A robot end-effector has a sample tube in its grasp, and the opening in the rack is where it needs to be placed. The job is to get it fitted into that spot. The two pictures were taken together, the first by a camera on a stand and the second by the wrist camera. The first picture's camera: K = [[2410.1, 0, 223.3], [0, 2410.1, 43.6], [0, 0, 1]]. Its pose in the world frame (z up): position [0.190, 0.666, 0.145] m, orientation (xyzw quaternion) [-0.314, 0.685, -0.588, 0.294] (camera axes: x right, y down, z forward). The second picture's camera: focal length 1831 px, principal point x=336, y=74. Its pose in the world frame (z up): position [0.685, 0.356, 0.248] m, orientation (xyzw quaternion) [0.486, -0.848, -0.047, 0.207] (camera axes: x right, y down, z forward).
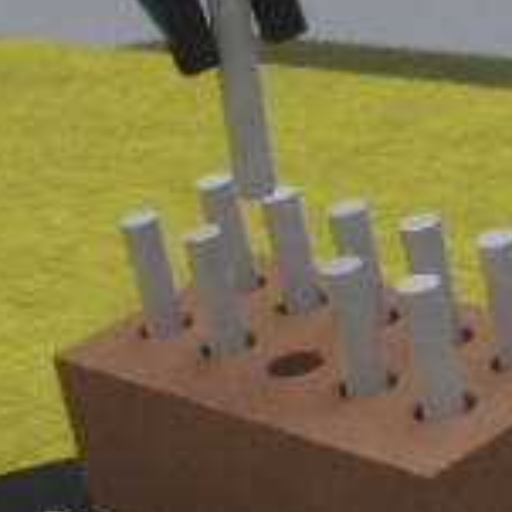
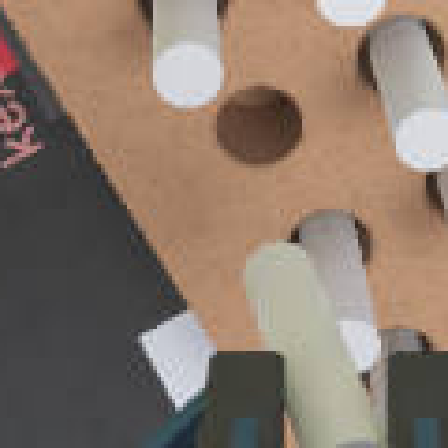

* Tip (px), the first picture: x=256, y=194
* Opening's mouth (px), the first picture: x=295, y=362
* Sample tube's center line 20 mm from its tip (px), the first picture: x=242, y=103
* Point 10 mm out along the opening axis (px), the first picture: x=285, y=320
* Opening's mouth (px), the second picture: x=259, y=128
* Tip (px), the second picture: x=277, y=270
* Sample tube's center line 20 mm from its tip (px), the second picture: x=305, y=344
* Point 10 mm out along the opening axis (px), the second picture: x=263, y=159
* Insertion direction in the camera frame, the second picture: [-0.09, -0.40, 0.91]
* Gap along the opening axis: 0.0399 m
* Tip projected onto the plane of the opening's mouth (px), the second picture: x=259, y=133
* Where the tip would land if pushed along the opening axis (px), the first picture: x=295, y=363

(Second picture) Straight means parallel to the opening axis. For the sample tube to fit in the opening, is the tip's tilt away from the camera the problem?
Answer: Yes

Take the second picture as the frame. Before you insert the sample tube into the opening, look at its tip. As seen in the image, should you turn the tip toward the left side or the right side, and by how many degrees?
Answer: The right side, 6 degrees

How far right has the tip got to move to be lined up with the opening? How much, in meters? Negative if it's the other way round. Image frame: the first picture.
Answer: -0.0001
